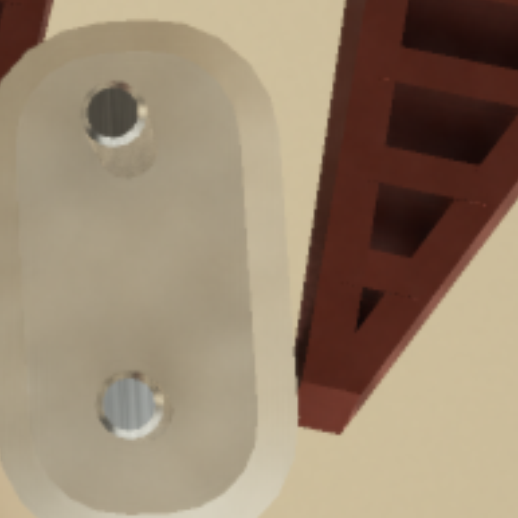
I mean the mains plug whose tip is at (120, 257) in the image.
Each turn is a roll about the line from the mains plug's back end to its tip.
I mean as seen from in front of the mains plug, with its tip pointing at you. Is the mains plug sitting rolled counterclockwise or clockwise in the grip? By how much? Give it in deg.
counterclockwise, 15°
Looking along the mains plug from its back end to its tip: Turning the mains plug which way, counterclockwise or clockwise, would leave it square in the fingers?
counterclockwise
